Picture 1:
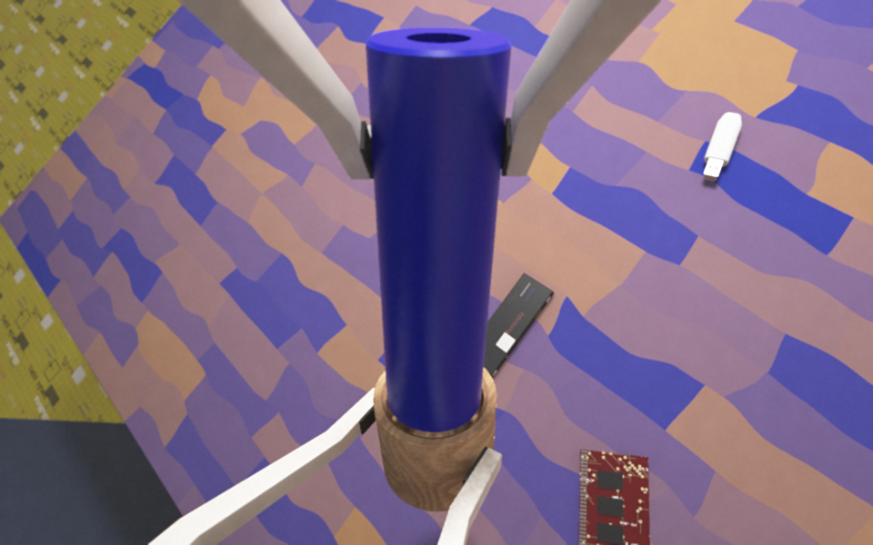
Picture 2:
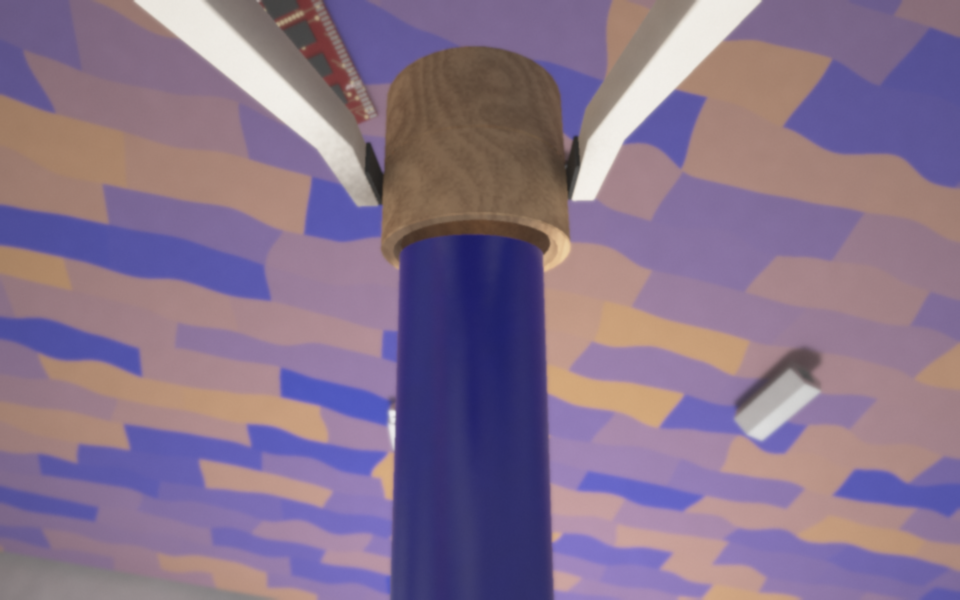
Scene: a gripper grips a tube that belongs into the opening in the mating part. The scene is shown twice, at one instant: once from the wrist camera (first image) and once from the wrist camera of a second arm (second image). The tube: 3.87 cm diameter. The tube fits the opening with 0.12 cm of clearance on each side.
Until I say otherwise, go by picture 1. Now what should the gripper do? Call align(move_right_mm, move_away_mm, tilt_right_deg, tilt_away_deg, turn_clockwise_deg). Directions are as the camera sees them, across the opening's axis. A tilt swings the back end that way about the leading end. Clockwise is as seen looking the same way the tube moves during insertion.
align(0.3, 2.3, -3, -3, 0)
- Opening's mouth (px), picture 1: (434, 393)
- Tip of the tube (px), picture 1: (434, 394)
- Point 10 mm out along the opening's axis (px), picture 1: (433, 376)
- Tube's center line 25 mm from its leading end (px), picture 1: (434, 348)
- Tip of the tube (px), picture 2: (471, 258)
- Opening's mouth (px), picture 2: (475, 254)
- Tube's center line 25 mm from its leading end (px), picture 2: (471, 350)
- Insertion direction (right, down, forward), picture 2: [-0.01, -0.96, 0.29]
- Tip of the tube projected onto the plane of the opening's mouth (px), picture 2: (471, 251)
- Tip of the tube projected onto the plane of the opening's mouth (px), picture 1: (434, 397)
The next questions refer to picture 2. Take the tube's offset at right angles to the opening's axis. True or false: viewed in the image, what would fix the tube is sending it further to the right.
True
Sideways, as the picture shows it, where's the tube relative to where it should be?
Too far left
